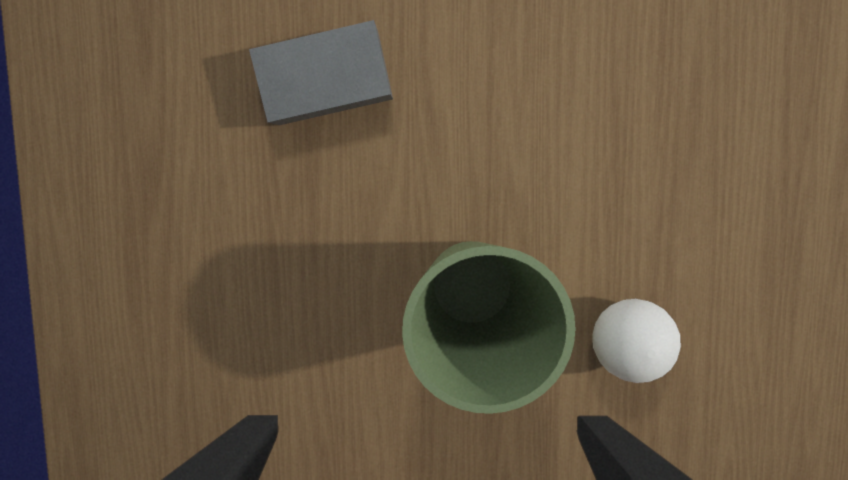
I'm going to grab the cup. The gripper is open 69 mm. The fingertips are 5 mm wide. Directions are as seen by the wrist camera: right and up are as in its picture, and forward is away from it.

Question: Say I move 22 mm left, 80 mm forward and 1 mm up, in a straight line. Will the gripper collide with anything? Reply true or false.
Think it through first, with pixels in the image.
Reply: Path of the gripper's tip: [427, 423] to [366, 349]
Height above the table: 184 mm to 105 mm
Nothing is in the way.
Answer: false
